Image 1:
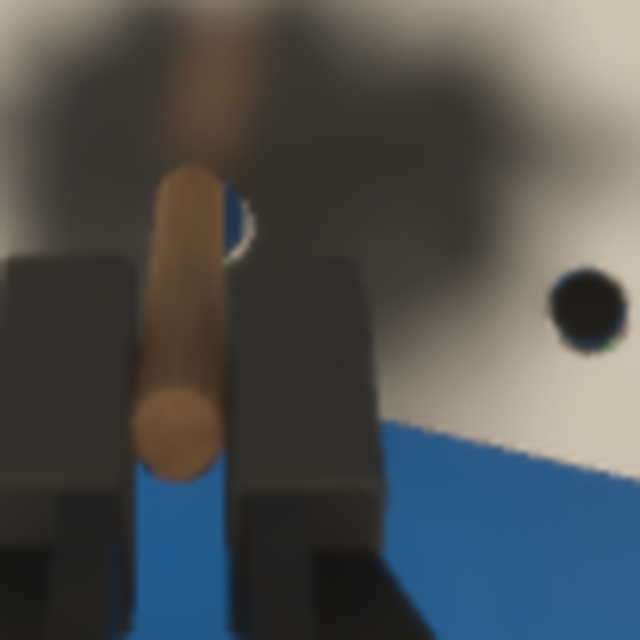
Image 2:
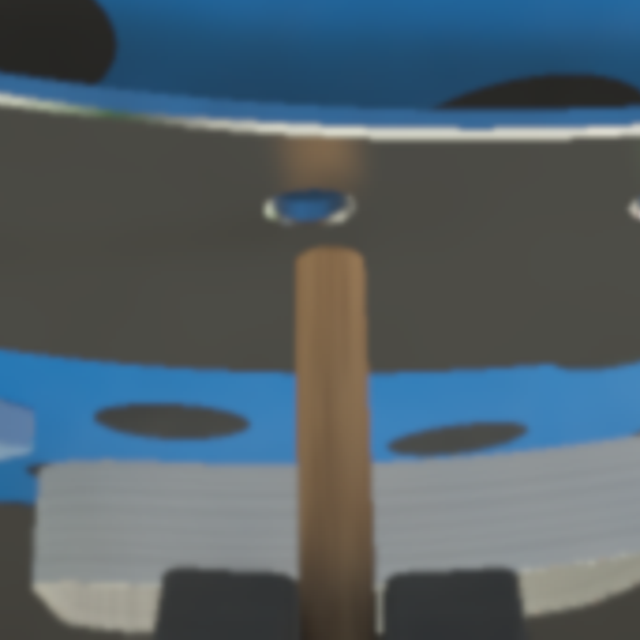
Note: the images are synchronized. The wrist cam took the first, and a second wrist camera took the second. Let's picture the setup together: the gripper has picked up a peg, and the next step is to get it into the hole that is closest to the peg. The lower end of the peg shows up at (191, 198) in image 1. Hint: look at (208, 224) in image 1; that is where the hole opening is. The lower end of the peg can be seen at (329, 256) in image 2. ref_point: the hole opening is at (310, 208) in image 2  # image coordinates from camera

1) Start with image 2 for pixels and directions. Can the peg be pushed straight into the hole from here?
Not yet. Tilt the peg's back end 2 degrees right and 3 degrees toward the camera, pivoting on its tip. Shift the peg 1 mm left and 3 mm toward the camera. Then push it straight in.
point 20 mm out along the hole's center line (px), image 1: (195, 327)
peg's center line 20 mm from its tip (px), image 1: (185, 285)
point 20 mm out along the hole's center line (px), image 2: (324, 441)
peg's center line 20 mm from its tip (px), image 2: (334, 489)
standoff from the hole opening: 3 mm
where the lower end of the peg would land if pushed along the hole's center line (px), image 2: (327, 224)
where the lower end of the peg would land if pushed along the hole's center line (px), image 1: (193, 185)

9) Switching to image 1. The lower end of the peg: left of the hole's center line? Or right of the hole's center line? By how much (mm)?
left, 2 mm

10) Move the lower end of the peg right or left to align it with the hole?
right
